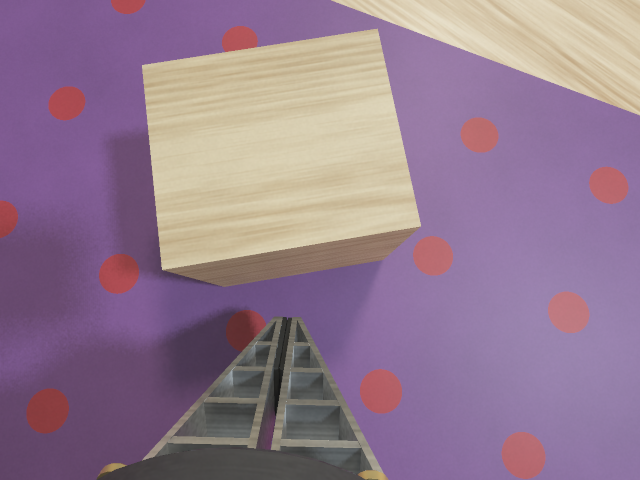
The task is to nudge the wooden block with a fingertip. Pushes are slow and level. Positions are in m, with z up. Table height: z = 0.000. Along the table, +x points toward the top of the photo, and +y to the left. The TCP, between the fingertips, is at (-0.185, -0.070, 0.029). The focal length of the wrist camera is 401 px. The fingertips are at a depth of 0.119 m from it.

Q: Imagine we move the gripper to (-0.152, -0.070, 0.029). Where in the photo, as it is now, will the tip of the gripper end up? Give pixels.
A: (288, 228)

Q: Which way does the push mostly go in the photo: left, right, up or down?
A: up

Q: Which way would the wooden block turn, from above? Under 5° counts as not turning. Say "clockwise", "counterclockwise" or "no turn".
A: no turn
